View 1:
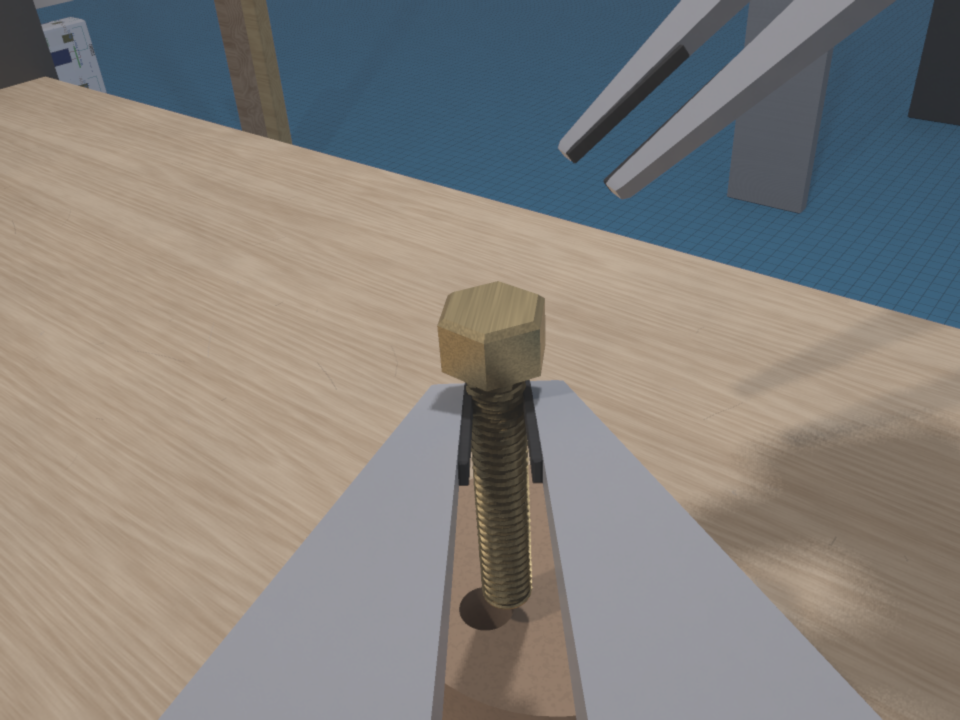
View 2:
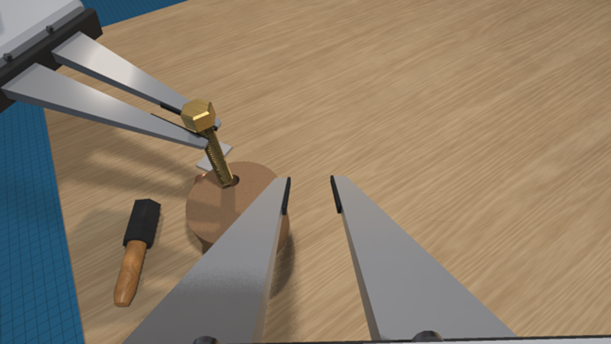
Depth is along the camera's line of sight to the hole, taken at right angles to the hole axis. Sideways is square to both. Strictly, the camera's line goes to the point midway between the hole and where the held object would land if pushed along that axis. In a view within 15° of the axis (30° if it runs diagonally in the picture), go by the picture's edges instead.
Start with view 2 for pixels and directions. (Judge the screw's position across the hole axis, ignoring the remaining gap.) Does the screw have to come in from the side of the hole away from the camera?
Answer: No

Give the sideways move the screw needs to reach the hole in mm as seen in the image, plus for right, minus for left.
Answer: +4.4 mm
